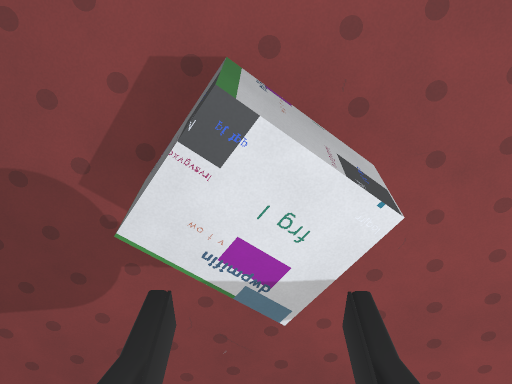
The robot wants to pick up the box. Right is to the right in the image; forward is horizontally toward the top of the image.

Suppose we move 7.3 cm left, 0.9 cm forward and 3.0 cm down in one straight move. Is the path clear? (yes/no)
no
